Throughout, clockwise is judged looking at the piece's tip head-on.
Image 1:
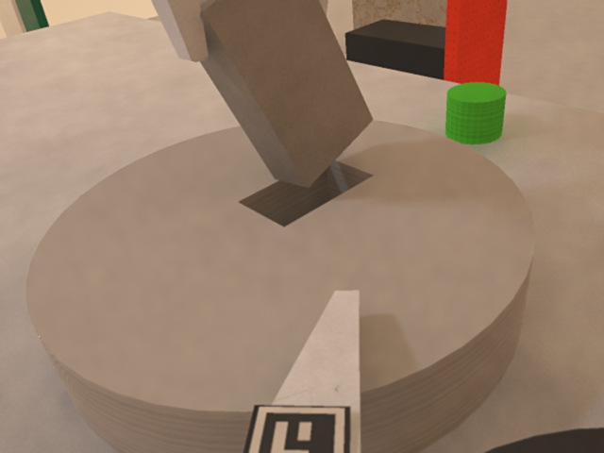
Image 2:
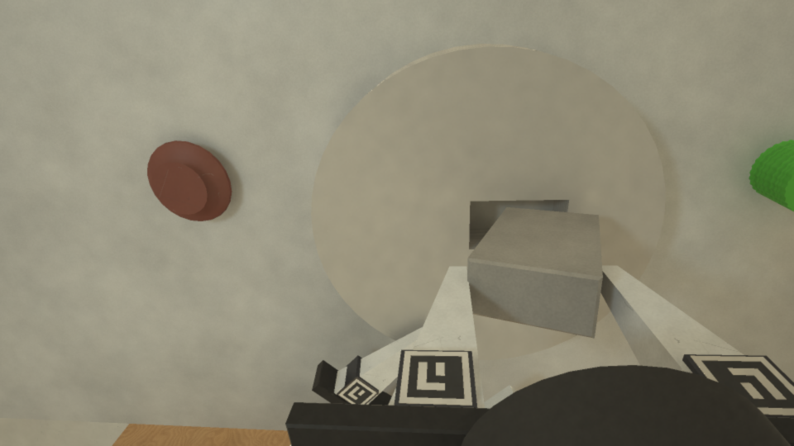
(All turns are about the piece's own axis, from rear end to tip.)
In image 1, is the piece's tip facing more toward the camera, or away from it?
Away
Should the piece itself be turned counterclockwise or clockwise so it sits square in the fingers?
Clockwise
